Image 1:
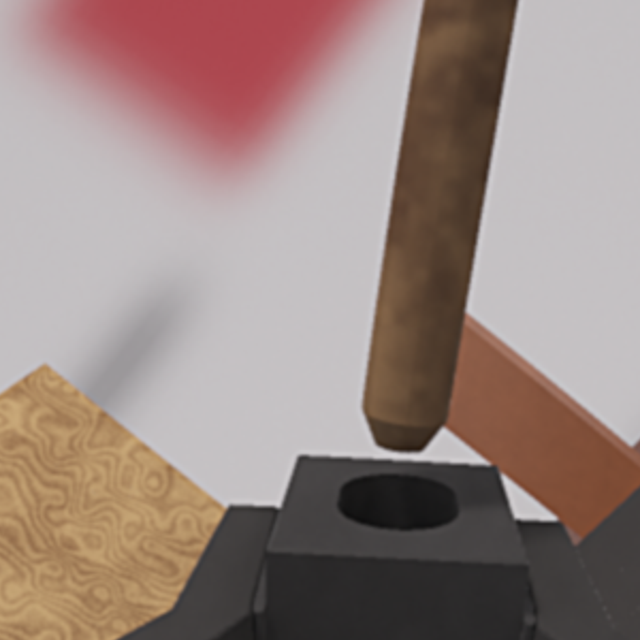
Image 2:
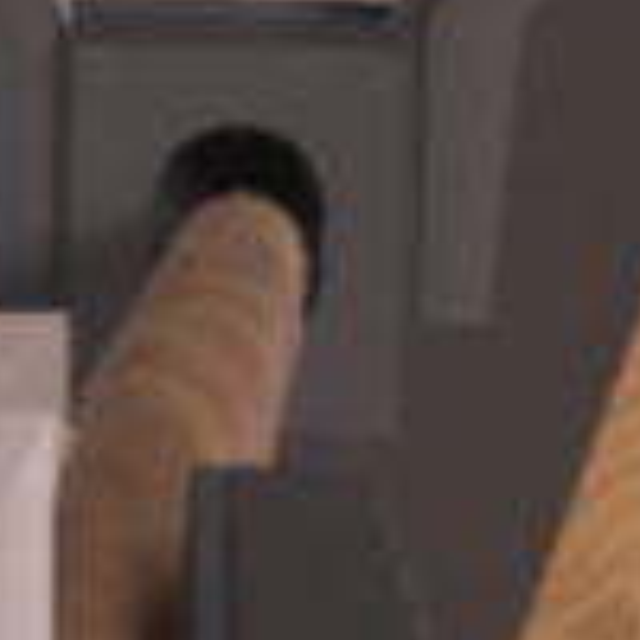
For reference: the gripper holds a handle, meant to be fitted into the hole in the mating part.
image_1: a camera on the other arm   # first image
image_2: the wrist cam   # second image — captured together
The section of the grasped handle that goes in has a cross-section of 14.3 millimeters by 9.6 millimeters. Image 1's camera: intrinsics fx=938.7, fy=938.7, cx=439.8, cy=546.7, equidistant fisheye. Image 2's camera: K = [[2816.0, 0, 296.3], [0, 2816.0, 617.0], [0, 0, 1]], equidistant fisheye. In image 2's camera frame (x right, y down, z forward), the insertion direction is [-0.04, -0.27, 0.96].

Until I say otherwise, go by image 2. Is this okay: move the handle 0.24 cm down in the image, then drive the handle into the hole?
No. That move goes the wrong way. Swing the handle's back end 5° right, pivoting on its leading end. Shift the handle 0.24 cm up in the image. Then slide it straight in.
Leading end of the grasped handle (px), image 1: (399, 441)
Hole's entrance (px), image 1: (398, 500)
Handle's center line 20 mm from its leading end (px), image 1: (426, 266)
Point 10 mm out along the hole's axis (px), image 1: (403, 414)
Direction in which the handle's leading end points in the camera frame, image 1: [-0.16, 0.91, 0.39]
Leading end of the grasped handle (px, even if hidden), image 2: (241, 283)
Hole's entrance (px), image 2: (237, 240)
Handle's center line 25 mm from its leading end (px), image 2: (218, 339)
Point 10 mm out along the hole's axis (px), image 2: (240, 259)
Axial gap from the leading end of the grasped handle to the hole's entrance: 0.62 cm
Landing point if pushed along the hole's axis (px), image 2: (239, 270)
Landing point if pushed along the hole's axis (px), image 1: (396, 492)
